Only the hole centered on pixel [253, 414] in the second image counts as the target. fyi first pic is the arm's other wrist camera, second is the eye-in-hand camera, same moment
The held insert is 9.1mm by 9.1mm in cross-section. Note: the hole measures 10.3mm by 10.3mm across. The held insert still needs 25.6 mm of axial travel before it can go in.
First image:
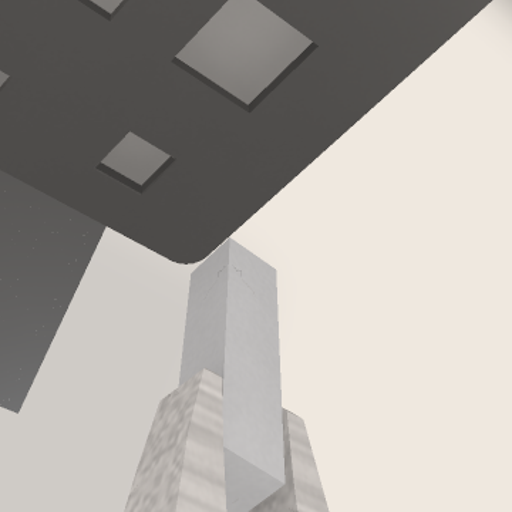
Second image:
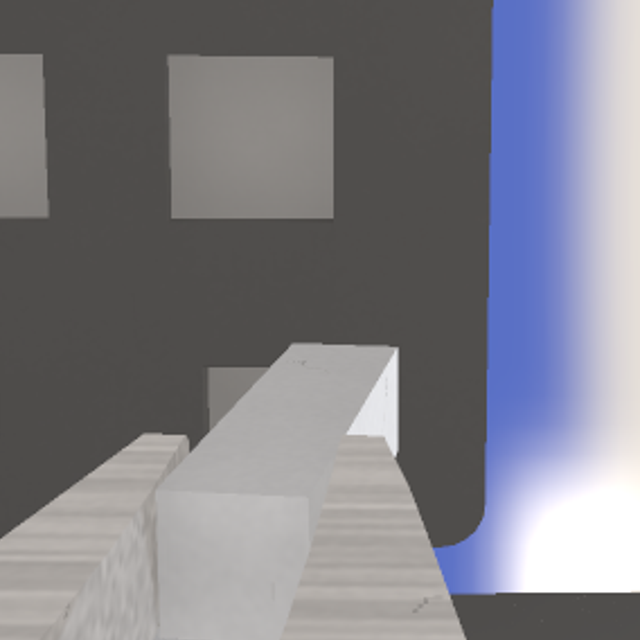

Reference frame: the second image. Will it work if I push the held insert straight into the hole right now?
Not yet. Tilt the held insert's tail end 8° to the right, pivoting on its tip. Move the held insert 8.0 mm to the left and 13.5 mm further from the camera. Then push it straight in.

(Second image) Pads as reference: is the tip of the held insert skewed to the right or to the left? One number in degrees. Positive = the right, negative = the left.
6
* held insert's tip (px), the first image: (233, 271)
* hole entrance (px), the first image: (135, 164)
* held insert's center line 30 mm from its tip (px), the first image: (226, 467)
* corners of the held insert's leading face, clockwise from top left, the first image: (190, 273), (229, 237), (276, 269), (236, 304)
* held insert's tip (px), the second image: (345, 396)
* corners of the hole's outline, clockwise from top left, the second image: (204, 368), (300, 368), (301, 459), (205, 459)
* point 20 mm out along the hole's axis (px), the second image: (223, 489)
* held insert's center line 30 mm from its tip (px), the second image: (242, 553)
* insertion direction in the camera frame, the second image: [-0.04, -0.13, 0.99]
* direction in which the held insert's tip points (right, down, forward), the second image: [0.11, -0.12, 0.99]
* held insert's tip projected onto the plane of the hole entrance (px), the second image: (358, 318)
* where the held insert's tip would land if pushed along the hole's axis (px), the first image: (222, 157)

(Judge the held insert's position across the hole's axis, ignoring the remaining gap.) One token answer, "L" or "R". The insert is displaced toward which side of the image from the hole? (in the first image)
R

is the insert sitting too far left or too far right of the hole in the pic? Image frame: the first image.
too far right
